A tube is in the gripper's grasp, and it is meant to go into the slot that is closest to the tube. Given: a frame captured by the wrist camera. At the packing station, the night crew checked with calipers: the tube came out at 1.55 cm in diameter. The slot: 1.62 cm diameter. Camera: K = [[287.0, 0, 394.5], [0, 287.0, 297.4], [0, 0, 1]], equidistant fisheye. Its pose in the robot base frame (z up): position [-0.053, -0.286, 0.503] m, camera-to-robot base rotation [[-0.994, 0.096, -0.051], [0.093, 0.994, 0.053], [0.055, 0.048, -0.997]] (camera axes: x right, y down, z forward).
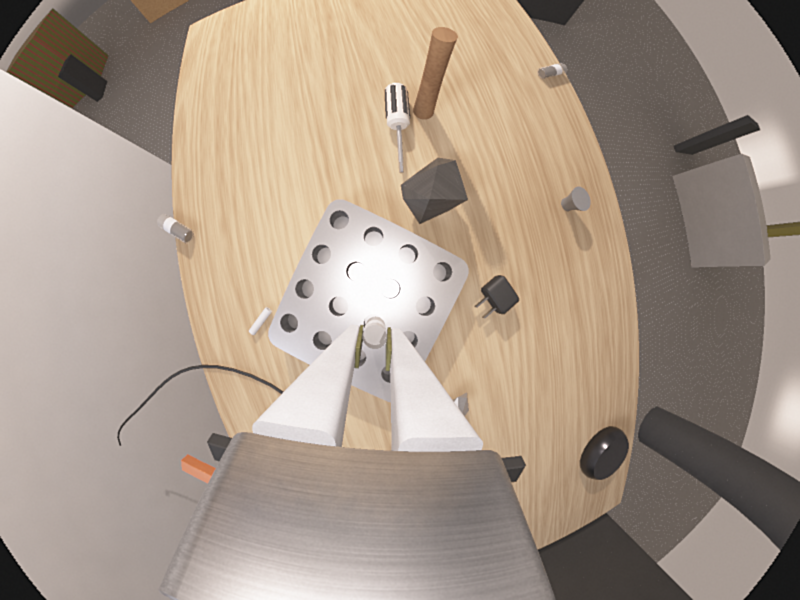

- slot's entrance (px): x=373, y=323
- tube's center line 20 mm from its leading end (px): x=375, y=329
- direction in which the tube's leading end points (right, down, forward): [-0.06, -0.05, 1.00]
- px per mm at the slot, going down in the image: 1.2
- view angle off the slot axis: 8°
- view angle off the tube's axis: 8°

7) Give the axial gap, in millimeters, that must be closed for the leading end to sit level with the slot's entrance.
Unclear from nearly end-on: roughly 0 to 16 mm. A side view would settle it.
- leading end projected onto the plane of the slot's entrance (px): x=375, y=325

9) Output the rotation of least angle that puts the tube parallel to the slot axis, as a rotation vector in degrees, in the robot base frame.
[0, 0, 0]

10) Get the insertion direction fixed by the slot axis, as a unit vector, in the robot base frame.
[0.00, 0.00, -1.00]

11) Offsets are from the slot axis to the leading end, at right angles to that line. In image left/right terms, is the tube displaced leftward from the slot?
No

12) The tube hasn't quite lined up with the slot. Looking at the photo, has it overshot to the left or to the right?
It has overshot to the right.

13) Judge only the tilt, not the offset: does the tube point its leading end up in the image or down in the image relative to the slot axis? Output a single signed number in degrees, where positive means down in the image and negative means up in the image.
0

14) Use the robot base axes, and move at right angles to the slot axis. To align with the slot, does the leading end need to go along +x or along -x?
+x

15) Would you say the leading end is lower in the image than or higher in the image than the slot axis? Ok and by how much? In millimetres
1.2 mm lower

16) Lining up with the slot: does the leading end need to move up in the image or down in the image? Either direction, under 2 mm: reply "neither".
neither
